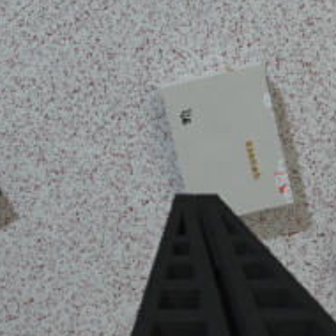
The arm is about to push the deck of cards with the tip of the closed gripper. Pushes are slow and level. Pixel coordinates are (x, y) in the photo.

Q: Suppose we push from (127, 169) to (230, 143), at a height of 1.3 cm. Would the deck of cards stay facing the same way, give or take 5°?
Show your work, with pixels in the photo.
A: In the photo, it goes mostly right.
The center of mass is at (225, 142).
The push's line passes through the center of mass.
Pushing right, through the center of mass, slides it with almost no turn.
Answer: Yes.
